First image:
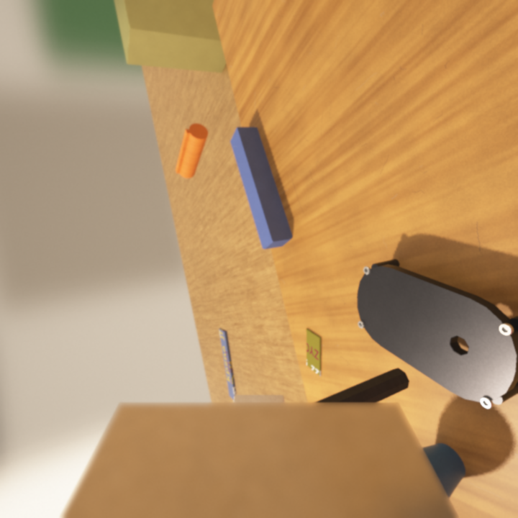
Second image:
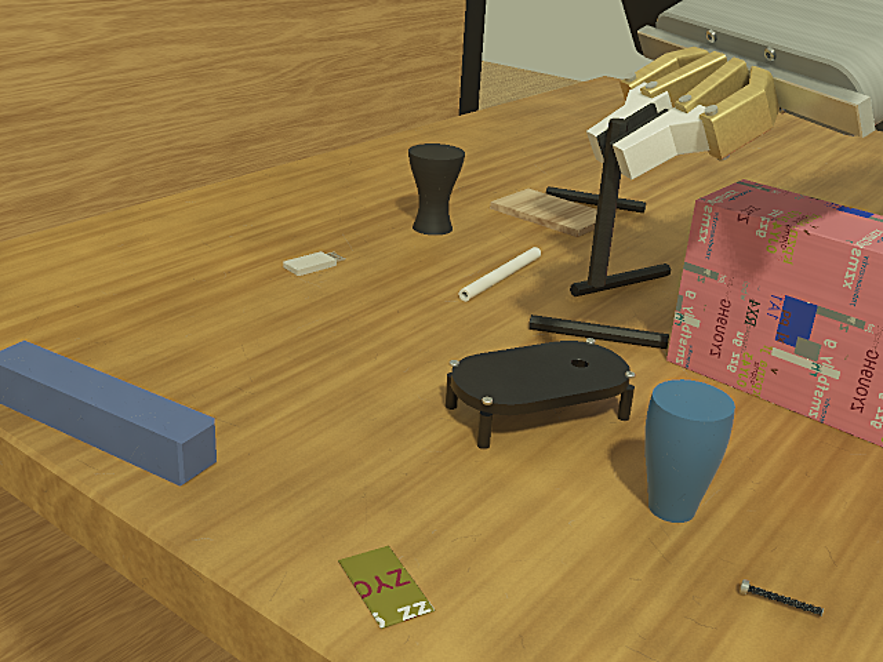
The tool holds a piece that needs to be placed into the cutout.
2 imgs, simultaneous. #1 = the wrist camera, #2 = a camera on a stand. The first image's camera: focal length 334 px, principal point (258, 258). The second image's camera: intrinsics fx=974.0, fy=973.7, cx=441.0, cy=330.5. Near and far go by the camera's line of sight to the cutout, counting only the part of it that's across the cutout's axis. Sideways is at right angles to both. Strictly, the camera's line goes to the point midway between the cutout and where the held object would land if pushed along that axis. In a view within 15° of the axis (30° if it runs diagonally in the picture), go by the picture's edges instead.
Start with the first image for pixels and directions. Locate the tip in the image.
(400, 378)
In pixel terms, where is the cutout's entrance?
(458, 345)
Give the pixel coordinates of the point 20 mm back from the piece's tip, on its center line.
(355, 398)
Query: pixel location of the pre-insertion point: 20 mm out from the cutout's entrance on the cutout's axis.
(424, 360)
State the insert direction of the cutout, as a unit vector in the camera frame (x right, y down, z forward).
[0.89, -0.16, 0.44]
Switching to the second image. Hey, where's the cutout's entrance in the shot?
(579, 363)
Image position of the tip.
(596, 284)
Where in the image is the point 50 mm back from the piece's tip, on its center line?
(613, 160)
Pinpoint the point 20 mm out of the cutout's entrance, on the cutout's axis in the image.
(585, 319)
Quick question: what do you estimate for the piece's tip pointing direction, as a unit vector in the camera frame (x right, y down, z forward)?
[-0.06, 0.89, 0.45]
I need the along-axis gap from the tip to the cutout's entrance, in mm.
35 mm
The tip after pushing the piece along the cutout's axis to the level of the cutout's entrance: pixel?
(585, 362)
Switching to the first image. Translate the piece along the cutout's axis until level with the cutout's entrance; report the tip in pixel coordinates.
(465, 349)
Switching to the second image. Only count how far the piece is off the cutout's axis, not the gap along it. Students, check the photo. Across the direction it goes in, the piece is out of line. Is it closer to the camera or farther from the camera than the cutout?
Farther
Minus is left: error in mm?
2 mm
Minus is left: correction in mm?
-2 mm
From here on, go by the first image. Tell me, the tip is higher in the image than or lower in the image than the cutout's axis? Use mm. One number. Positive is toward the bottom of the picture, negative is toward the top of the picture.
2
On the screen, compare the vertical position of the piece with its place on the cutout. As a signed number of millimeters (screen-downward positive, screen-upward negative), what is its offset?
+2 mm
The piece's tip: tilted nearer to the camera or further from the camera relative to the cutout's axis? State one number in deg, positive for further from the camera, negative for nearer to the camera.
0
